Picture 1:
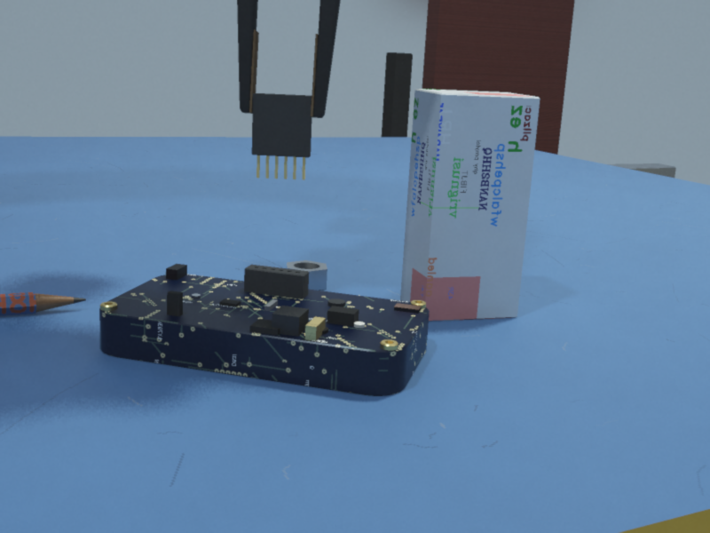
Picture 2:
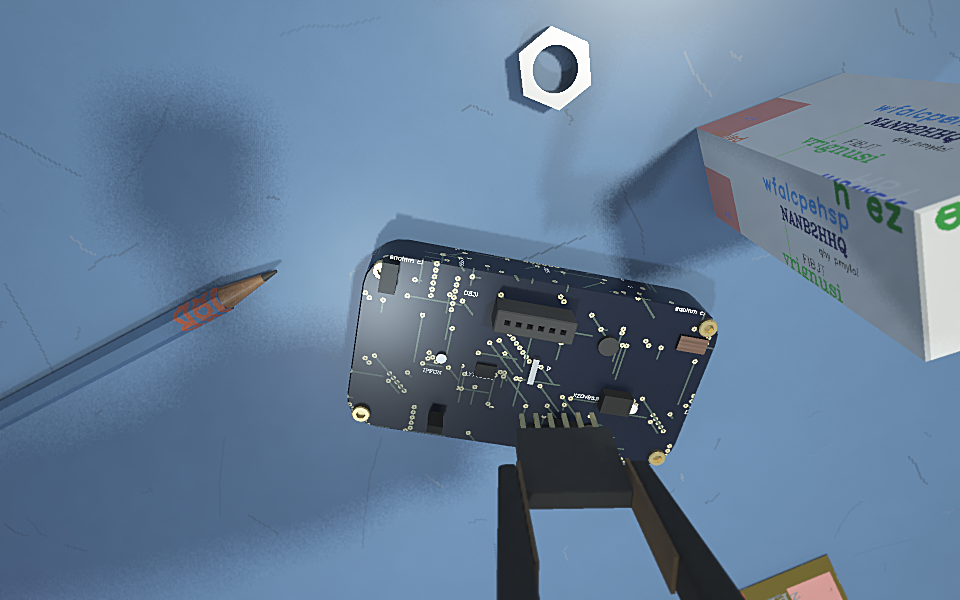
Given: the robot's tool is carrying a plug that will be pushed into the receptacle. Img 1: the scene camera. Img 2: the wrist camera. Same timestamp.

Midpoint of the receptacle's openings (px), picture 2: [535, 328]
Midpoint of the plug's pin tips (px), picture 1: [280, 178]
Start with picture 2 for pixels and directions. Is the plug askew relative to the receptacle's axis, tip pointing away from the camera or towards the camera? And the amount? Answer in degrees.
Away, 2 deg
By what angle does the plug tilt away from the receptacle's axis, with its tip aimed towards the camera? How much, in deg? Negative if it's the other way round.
-2
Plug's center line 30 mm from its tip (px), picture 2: [576, 495]
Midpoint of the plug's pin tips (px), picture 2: [556, 414]
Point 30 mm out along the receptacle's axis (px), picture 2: [549, 379]
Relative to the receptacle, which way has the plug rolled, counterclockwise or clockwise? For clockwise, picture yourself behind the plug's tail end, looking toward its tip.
Counterclockwise
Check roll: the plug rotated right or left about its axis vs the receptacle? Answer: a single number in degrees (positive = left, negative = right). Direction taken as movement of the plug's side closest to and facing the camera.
12
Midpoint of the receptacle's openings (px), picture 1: [276, 269]
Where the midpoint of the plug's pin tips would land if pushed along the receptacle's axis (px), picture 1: [277, 273]
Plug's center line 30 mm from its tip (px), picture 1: [282, 99]
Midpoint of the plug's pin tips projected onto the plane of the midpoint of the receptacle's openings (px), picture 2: [538, 344]
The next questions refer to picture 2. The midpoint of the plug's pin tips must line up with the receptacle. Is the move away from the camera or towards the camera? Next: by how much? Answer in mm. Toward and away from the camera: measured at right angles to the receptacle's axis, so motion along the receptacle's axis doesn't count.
Towards, 6 mm
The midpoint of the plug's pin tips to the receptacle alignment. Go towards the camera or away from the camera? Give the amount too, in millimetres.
Towards, 6 mm
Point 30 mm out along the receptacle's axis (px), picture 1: [279, 195]
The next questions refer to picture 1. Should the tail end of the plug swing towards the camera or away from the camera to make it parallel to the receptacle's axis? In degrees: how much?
Towards, 2 deg
